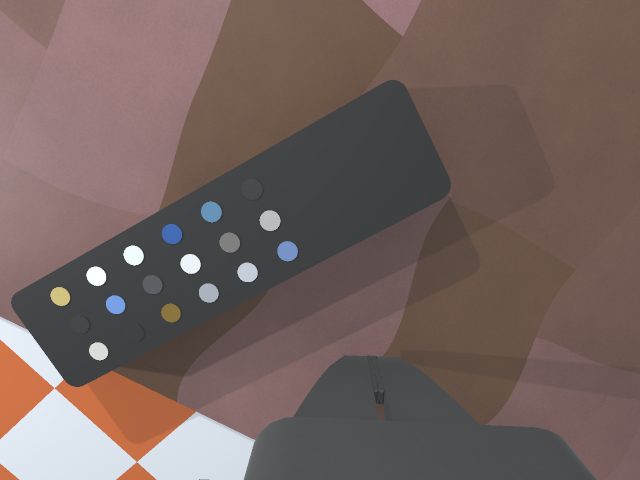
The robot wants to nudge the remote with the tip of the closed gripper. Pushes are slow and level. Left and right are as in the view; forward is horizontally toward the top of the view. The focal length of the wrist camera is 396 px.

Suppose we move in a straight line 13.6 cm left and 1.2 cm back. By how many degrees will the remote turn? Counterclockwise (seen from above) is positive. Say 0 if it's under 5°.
0
